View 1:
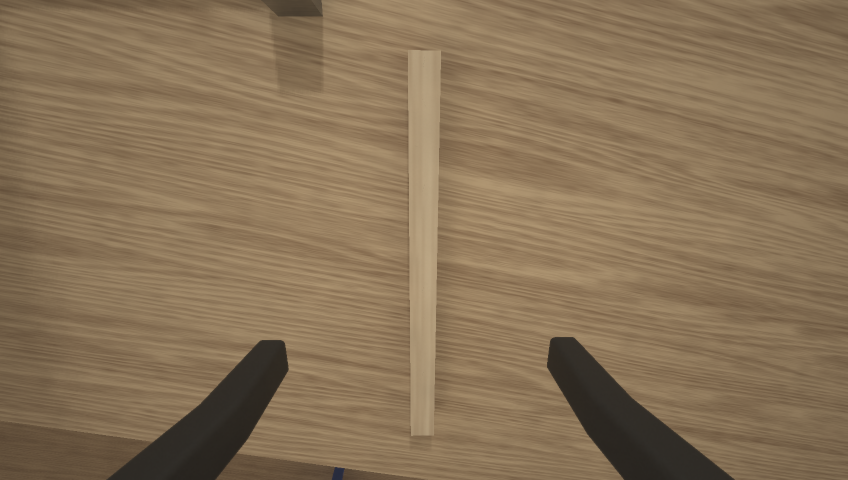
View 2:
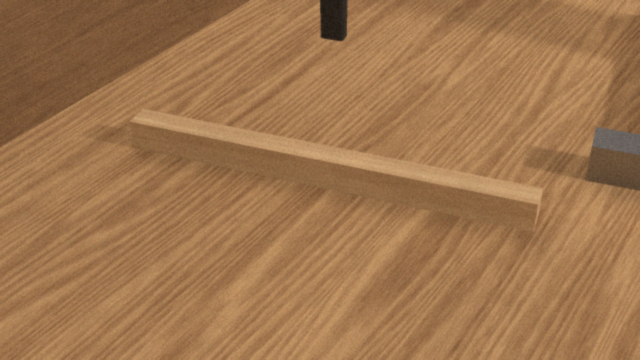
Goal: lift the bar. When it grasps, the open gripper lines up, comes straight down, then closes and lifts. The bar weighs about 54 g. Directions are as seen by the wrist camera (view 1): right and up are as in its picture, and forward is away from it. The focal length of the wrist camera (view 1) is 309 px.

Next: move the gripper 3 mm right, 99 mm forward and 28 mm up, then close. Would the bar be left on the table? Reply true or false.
false
